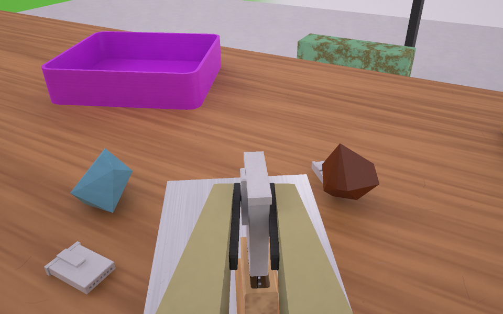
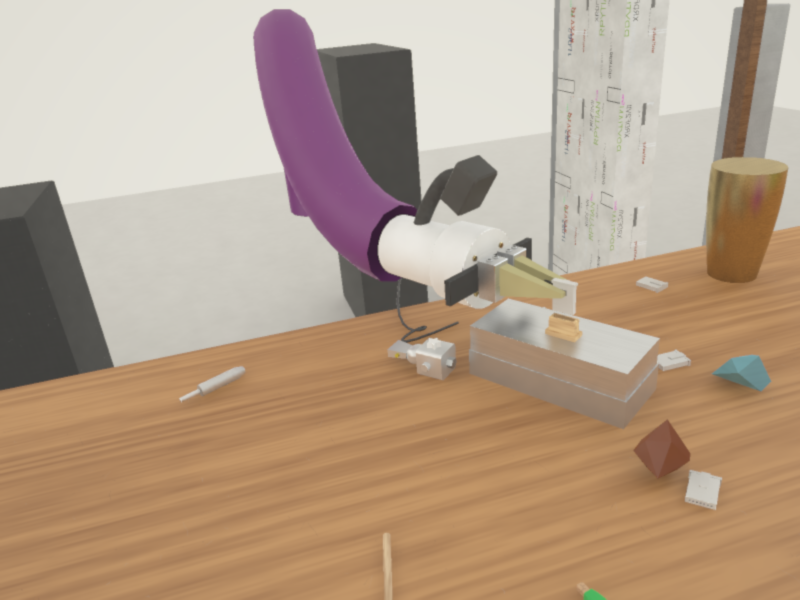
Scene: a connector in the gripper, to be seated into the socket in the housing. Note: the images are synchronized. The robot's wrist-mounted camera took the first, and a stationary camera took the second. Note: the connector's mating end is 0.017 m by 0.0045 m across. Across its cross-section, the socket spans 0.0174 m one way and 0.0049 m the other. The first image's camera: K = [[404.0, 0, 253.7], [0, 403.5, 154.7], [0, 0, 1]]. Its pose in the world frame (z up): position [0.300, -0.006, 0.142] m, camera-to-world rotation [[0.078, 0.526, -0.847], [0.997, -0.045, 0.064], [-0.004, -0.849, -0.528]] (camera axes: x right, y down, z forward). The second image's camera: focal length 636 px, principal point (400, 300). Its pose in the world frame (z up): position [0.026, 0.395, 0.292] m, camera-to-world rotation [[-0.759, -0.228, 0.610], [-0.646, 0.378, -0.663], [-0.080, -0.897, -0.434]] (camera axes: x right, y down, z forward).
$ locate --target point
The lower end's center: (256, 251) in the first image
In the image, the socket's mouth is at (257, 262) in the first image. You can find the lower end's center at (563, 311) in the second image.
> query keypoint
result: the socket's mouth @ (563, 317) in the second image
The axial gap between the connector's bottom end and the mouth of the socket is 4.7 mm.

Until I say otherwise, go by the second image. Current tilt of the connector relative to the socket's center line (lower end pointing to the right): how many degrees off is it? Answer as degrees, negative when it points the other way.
0.3

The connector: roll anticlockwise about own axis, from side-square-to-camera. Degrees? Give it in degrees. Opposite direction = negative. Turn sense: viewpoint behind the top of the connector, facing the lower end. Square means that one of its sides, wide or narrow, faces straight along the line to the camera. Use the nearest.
-26.7

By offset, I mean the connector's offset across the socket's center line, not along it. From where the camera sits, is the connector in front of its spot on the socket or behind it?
behind

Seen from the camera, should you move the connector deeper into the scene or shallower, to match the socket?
Shallower

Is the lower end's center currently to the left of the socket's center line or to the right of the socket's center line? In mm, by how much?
0.3 mm left

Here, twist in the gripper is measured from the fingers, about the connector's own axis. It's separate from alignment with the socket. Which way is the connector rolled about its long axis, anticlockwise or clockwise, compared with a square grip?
Anticlockwise
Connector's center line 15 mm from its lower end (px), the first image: (256, 207)
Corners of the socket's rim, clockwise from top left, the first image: (246, 240), (263, 239), (270, 287), (250, 288)
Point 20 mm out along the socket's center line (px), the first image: (257, 204)
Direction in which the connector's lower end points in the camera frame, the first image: [0.00, 0.85, 0.53]
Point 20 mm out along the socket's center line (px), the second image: (564, 293)
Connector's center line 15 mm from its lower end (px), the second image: (564, 293)
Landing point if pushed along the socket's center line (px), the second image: (563, 317)
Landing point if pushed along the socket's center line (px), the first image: (256, 264)

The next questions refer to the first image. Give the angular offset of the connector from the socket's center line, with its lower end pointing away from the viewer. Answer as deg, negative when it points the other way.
0.2
